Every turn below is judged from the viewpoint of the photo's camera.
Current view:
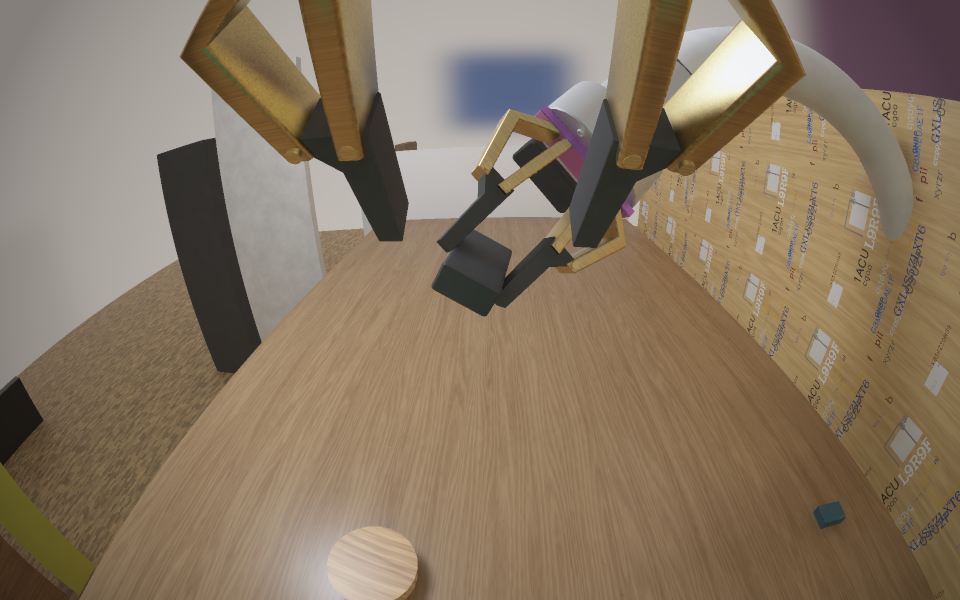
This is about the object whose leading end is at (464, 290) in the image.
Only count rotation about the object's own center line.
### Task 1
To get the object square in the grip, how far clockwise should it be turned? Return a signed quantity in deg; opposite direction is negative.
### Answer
19.4
